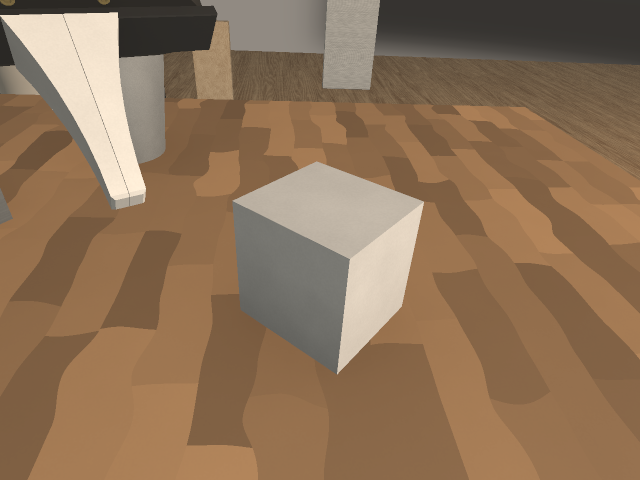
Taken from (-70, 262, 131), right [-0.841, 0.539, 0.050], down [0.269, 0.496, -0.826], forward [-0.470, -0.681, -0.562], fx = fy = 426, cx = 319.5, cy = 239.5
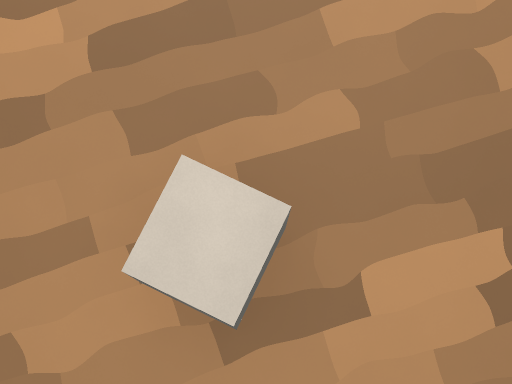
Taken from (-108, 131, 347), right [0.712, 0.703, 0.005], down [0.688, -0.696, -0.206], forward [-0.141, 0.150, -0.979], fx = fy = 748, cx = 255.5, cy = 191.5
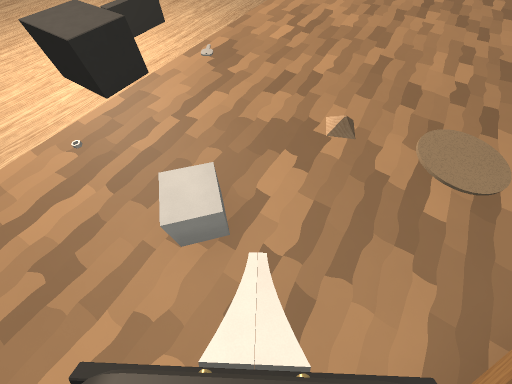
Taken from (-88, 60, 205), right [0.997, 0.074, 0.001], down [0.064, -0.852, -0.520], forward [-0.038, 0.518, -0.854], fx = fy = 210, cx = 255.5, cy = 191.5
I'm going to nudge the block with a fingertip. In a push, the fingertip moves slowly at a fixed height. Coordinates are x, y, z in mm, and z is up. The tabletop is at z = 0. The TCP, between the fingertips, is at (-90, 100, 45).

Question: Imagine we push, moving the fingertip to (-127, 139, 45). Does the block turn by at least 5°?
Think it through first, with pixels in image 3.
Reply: The push goes from (257, 257) to (217, 207).
In image 3, it goes mostly up.
The center of mass is at (196, 205). Projected to the push's height, it's at (191, 196).
The push's line passes right of the center of mass.
Pushing up, right of the center of mass, turns it counterclockwise.
Answer: Yes

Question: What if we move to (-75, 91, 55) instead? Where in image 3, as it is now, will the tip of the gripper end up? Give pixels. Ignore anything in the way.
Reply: (277, 268)

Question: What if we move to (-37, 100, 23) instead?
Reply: (320, 269)

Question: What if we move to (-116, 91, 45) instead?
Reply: (221, 267)

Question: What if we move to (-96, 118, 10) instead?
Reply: (252, 246)

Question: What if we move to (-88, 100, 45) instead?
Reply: (259, 258)

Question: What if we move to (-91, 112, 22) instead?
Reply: (257, 250)

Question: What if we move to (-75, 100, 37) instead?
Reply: (276, 262)

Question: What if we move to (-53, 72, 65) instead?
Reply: (316, 301)
